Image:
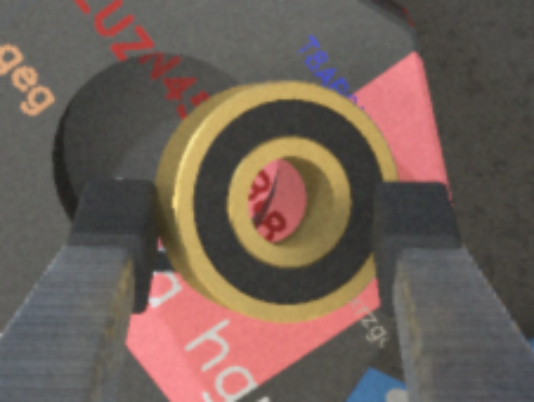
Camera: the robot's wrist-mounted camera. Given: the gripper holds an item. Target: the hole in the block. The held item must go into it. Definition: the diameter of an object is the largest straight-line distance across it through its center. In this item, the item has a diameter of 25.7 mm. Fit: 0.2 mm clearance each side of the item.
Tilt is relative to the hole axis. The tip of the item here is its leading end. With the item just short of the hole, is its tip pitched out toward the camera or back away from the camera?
Back away from the camera
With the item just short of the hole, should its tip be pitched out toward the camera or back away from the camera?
Out toward the camera
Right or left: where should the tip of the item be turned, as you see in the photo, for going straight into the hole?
right
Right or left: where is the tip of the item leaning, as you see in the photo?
left
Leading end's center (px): (265, 199)
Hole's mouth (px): (164, 165)
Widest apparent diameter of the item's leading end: 231 px
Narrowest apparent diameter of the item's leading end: 216 px
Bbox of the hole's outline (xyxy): [52, 53, 277, 273]
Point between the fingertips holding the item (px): (265, 216)
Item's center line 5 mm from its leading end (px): (280, 201)
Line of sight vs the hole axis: 15 deg
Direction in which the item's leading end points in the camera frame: [-0.32, -0.06, 0.95]
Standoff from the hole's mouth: 5.6 mm
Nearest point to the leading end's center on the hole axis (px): (159, 178)
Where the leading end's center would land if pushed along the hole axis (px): (266, 186)
